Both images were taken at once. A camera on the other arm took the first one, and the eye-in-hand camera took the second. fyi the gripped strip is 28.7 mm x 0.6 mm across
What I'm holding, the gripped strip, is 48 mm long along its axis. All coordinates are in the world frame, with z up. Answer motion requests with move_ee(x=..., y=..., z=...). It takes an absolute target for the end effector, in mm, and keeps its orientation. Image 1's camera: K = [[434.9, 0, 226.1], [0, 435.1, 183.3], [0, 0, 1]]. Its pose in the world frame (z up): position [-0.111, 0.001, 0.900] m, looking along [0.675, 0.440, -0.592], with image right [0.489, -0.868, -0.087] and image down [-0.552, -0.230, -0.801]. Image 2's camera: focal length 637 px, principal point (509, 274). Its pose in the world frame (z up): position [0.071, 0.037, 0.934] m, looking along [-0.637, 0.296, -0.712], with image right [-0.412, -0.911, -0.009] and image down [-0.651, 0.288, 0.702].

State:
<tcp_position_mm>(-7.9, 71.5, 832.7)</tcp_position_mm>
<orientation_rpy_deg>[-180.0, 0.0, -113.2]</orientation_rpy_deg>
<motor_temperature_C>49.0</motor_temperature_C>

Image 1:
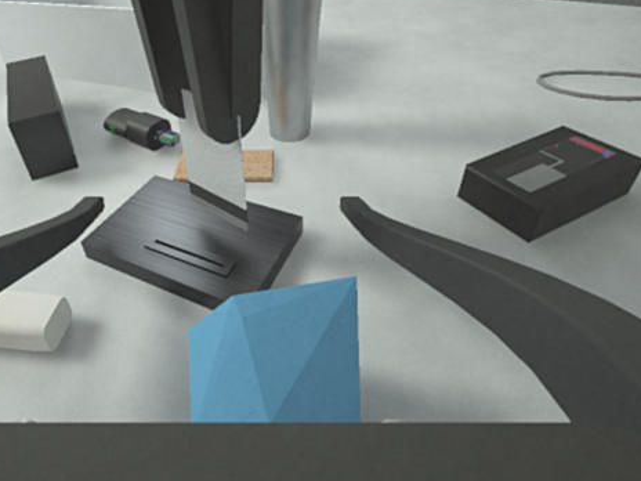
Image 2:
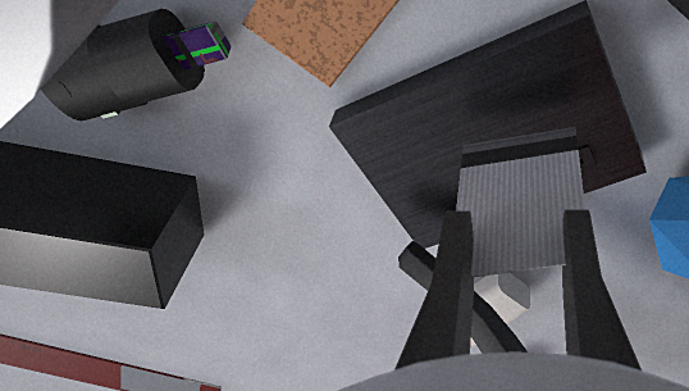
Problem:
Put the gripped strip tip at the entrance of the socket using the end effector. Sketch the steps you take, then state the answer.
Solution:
Now at (-7.9, 71.5, 832.7)
Move by (-17.0, 3.4, -5.4)
x: -7.9 - 17.0 = -24.9
y: 71.5 + 3.4 = 74.9
z: 832.7 - 5.4 = 827.3
=> move_ee(x=-24.9, y=74.9, z=827.3)
